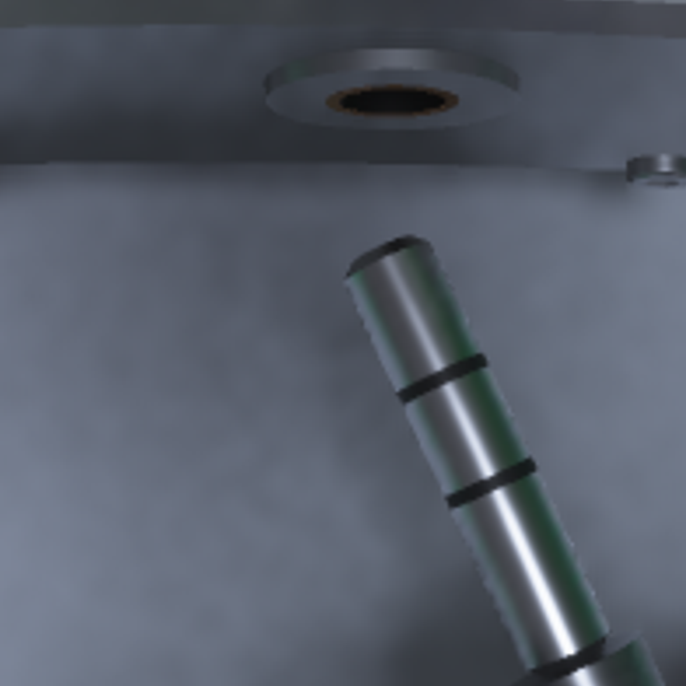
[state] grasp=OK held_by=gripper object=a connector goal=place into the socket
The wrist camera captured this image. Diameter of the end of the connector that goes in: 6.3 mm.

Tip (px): [381, 250]
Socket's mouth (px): [392, 101]
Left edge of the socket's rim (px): [338, 101]
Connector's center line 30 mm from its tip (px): [572, 662]
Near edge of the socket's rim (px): [392, 88]
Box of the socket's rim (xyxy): [338, 88, 446, 113]
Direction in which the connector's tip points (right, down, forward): [-0.42, -0.91, 0.01]
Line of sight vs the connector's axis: 83°
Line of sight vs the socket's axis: 76°
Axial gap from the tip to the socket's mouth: 10 mm
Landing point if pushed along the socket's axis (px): [378, 104]

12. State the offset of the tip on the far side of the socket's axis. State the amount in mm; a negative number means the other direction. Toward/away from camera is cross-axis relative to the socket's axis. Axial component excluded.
1

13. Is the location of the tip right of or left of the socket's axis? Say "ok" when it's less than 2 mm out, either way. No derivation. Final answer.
ok

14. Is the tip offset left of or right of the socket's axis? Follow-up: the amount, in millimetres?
Left, 1 mm

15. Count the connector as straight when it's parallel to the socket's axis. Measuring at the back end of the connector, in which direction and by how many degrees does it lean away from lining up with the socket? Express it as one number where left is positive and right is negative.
-25°
